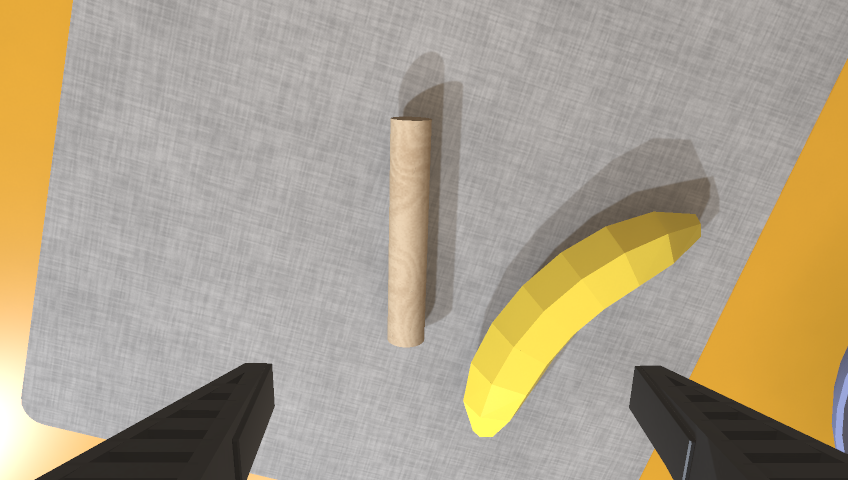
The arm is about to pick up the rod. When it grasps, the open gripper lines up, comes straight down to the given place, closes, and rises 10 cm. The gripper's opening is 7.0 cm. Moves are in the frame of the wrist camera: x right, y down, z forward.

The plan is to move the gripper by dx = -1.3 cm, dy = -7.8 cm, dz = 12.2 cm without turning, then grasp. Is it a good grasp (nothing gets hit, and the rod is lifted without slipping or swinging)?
Yes
